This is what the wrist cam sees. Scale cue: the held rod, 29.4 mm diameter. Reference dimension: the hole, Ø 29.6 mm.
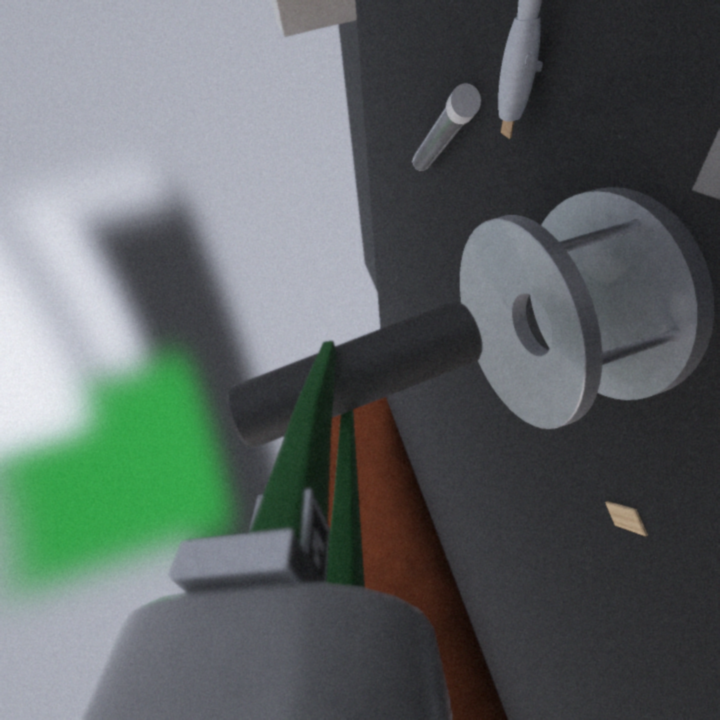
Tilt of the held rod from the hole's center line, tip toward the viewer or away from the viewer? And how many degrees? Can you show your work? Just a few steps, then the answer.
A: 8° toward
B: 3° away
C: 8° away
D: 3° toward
If it were straight, the held rod would be seen about 69° from end-on
It's seen about 72° from end-on
Its tail end leans 72 - 69 = 3° away from the viewer, so its tip points toward the viewer
So: D
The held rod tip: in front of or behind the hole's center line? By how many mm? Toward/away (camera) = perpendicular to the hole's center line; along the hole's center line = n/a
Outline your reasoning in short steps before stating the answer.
Tip at (468, 329), hole at (530, 325)
Gap along the axis ≈ 27.4 mm
Pushed straight in, it lands at (524, 311)
Its miss has a component of 1.8 px away from the viewer
Scale that way ≈ 1.19 px/mm
Offset = 1.8 / 1.19 = 1.5 mm
So: Behind, 1.5 mm
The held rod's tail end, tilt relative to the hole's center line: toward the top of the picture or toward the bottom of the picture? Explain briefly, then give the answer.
Tip at (468, 329)
50 mm back along its center line: (365, 369)
If it were straight, that would be at (363, 362)
The difference has a component of 7.6 px toward the bottom of the picture
At about 2.25 px/mm, that's 7.6 / 2.25 = 3.4 mm
Its tail end leans asin(3.4 / 50) = 4° that way, so its tip points toward the top of the picture
So: Down
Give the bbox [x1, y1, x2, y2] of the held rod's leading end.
[455, 303, 482, 355]
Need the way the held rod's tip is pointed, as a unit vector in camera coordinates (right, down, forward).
[0.93, -0.36, 0.02]
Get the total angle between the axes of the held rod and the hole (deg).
5°
